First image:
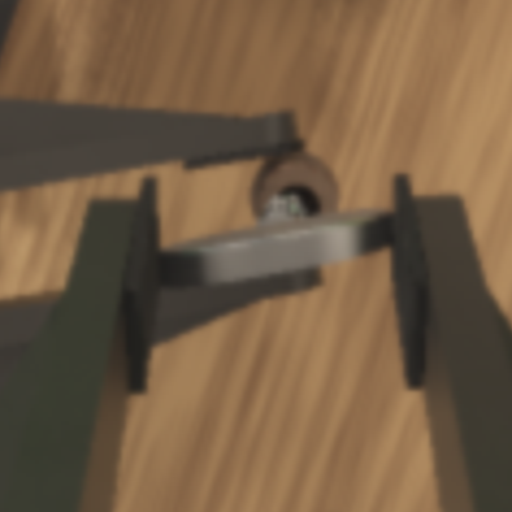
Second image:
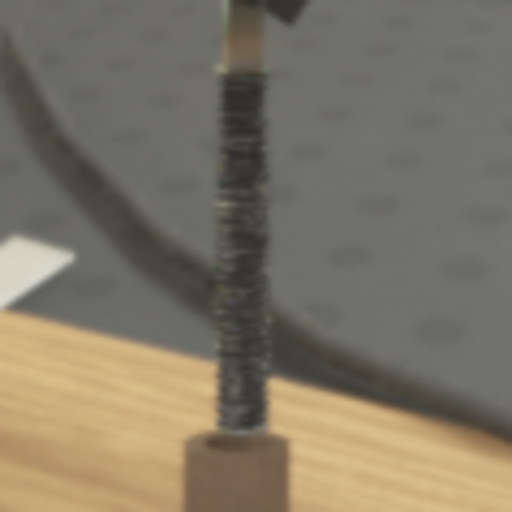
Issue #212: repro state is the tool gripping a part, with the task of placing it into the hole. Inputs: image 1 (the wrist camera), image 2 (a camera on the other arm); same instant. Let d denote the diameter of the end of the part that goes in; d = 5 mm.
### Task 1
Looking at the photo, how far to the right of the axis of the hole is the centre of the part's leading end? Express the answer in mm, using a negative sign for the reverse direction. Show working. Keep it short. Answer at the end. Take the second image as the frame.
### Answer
Tip at [242, 428], hole at [236, 442]
Gap along the axis ≈ 1.7 mm
Pushed straight in, it lands at [242, 447]
Its miss has a component of 5.6 px to the right
Scale that way ≈ 11.5 px/mm
Offset = 5.6 / 11.5 = 0.5 mm
So: 0.5

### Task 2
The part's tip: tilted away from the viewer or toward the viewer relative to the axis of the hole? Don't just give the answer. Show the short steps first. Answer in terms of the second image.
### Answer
If it were straight, the part would be seen about 75° from end-on
It's seen about 74° from end-on
Its rear end leans 75 - 74 = 1° toward the viewer, so its tip points away from the viewer
So: away

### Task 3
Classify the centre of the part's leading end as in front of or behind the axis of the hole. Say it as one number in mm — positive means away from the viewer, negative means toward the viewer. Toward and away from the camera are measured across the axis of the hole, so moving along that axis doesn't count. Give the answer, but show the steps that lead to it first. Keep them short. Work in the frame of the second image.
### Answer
Tip at [242, 428], hole at [236, 442]
Gap along the axis ≈ 1.7 mm
Pushed straight in, it lands at [242, 447]
Its miss has a component of 5.0 px toward the viewer
Scale that way ≈ 3.09 px/mm
Offset = 5.0 / 3.09 = 1.6 mm
So: -1.6
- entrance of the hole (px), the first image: [297, 207]
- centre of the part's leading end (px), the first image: [285, 214]
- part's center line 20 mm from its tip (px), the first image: [281, 229]
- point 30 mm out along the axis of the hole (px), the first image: [302, 226]
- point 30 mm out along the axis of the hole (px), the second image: [236, 96]
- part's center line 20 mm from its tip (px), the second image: [242, 196]
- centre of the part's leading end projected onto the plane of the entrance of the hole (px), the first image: [284, 213]

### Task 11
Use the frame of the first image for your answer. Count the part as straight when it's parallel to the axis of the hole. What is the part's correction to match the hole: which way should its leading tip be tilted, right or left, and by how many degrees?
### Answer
Left, 2 degrees

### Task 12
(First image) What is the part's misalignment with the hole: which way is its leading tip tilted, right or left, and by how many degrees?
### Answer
Right, 2 degrees

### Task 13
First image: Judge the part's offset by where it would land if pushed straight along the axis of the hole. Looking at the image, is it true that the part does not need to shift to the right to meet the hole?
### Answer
No
